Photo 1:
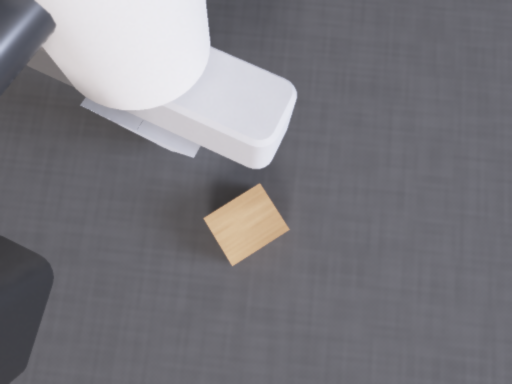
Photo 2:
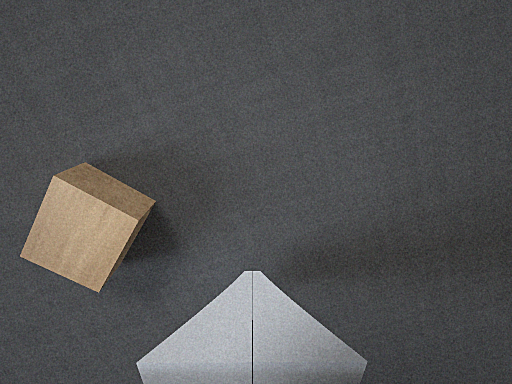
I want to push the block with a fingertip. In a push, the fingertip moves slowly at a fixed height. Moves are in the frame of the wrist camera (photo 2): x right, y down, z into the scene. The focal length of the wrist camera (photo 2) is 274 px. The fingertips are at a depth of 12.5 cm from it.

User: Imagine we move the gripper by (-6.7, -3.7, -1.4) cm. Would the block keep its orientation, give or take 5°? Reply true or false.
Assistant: false
